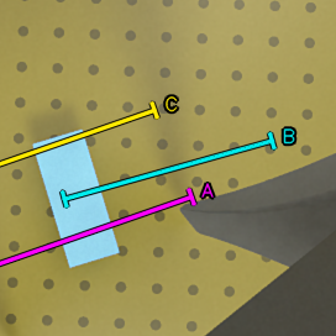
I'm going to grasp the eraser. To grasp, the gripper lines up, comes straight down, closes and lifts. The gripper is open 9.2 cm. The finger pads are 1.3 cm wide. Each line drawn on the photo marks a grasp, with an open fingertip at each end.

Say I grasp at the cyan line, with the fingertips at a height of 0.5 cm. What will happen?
A finger hits the eraser on the way in.
